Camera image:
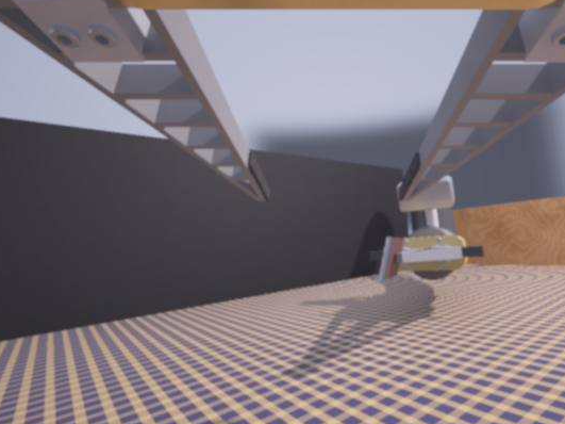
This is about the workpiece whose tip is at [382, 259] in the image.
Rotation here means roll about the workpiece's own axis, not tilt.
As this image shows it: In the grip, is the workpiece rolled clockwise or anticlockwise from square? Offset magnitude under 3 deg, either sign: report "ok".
Clockwise

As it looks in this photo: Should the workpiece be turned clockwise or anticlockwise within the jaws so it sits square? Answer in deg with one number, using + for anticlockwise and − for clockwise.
16

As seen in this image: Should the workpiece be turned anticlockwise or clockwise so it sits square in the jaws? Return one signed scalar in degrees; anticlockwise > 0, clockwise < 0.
16
